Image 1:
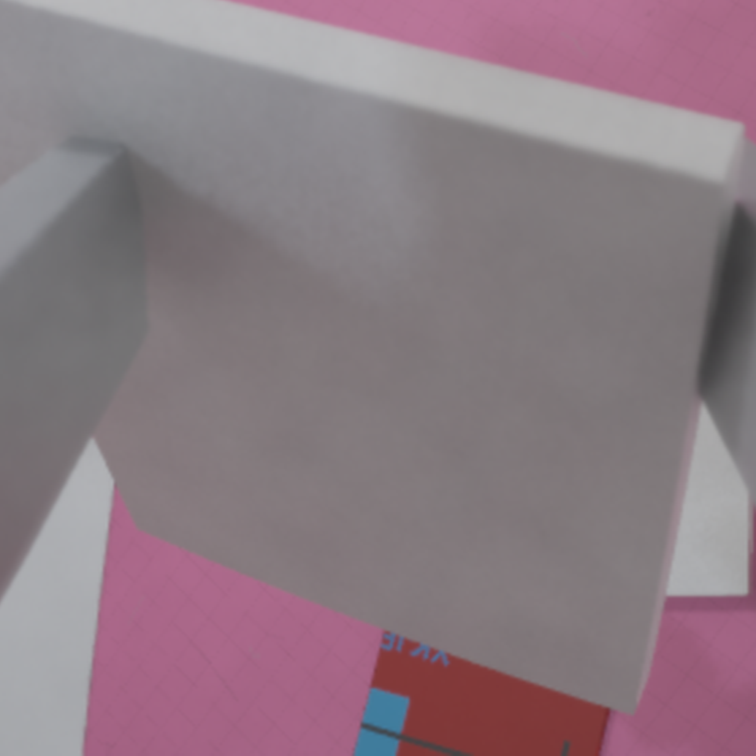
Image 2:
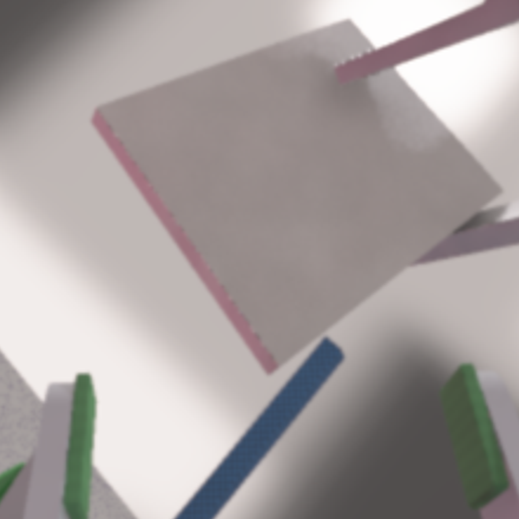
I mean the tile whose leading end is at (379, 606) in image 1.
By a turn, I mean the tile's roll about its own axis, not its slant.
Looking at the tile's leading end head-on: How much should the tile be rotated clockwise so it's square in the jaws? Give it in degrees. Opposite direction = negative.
24

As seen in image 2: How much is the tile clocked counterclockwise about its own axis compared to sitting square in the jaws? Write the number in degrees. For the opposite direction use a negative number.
24

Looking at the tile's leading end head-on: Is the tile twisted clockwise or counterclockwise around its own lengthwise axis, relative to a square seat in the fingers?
counterclockwise

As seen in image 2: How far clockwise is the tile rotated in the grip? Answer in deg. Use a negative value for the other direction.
-24
